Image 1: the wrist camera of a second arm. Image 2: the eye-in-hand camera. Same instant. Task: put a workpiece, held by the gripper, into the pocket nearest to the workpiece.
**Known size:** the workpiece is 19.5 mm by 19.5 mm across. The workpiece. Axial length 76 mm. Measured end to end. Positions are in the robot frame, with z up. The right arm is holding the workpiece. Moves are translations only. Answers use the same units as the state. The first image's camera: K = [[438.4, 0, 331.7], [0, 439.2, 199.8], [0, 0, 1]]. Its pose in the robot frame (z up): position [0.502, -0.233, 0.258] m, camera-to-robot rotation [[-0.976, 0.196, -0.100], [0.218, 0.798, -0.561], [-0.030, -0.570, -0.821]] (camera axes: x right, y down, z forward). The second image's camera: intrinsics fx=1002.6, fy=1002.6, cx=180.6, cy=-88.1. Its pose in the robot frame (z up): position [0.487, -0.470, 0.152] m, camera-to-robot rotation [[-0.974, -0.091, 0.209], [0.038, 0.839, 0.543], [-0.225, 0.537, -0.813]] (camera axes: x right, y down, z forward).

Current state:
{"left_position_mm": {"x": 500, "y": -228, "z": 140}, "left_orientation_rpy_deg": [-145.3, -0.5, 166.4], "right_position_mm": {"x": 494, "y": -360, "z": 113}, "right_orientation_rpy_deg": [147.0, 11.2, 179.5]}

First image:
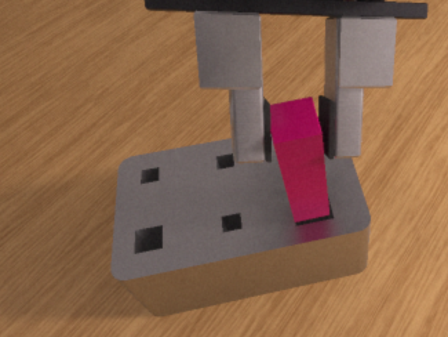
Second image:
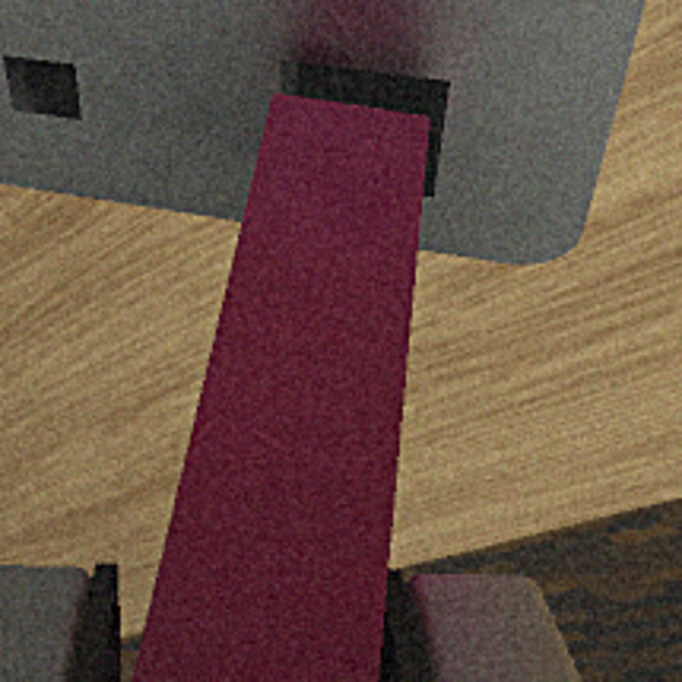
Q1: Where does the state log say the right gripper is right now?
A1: {"x": 494, "y": -360, "z": 113}
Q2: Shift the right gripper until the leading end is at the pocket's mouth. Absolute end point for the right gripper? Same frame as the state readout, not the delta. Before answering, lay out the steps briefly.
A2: Now at {"x": 494, "y": -360, "z": 113}
Move by {"x": -1, "y": 0, "z": -4}
x: 494 - 1 = 493
y: -360 + 0 = -360
z: 113 - 4 = 109
Final answer: {"x": 493, "y": -360, "z": 109}
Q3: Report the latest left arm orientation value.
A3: [-145.3, -0.5, 166.4]
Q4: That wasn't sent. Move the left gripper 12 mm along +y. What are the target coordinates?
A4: {"x": 500, "y": -216, "z": 140}
